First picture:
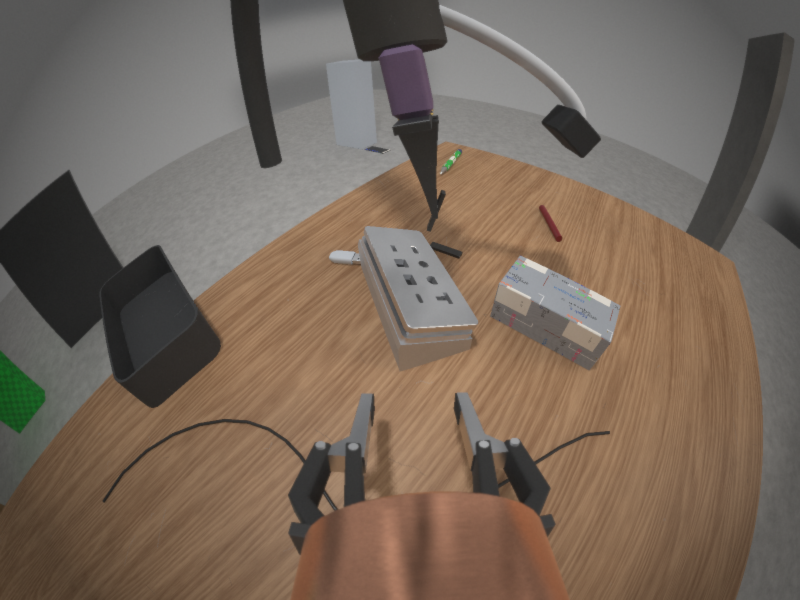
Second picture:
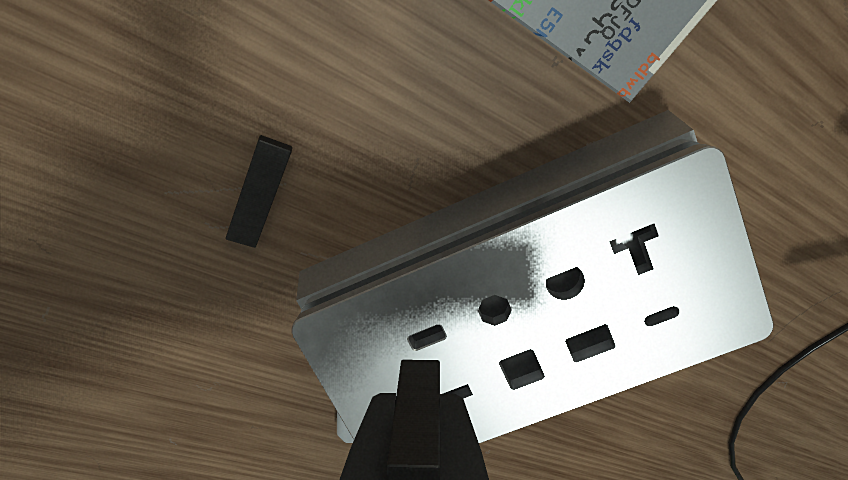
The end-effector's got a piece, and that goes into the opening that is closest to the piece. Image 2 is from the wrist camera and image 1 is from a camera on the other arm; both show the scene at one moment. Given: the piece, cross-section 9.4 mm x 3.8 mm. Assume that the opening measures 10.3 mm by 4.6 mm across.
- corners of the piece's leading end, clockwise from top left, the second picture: [400, 358], [440, 359], [439, 373], [401, 372]

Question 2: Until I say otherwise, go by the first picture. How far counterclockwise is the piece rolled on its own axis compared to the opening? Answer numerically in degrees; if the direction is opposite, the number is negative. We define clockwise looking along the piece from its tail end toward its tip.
-24.9
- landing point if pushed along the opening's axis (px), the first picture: [420, 250]
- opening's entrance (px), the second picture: [426, 337]
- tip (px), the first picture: [428, 229]
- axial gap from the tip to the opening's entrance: 23 mm
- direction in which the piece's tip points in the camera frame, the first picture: [-0.29, 0.72, 0.63]
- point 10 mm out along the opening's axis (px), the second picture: [426, 355]
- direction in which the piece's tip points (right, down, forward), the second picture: [0.02, -0.30, 0.95]
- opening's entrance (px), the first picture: [414, 249]
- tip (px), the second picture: [420, 366]
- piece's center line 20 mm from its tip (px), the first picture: [436, 209]

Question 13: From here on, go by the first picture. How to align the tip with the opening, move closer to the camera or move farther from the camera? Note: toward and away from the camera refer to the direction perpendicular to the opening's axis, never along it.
closer

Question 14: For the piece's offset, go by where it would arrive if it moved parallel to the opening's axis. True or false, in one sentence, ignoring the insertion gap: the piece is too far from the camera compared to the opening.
True, it is too far from the camera.

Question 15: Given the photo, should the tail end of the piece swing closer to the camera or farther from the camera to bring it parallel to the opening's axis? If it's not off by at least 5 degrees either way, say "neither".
neither
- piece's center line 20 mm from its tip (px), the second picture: [417, 417]
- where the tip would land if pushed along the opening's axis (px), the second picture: [423, 322]
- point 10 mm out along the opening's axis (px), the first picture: [418, 240]
